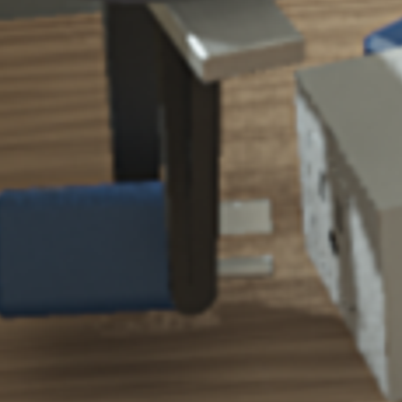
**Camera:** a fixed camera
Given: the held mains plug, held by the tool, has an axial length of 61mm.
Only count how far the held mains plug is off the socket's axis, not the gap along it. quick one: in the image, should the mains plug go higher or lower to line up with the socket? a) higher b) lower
a
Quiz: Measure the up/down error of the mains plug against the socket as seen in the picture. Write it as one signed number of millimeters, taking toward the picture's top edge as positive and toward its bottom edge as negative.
-1.2 mm
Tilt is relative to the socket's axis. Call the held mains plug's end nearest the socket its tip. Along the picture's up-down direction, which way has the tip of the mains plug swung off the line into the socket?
Downward
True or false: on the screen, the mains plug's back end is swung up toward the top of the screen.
True
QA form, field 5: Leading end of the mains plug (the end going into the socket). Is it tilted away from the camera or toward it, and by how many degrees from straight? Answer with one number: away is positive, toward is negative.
-9°
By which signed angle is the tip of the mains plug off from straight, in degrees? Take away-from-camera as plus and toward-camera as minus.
-9°
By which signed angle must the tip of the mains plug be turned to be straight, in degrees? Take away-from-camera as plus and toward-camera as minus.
+9°
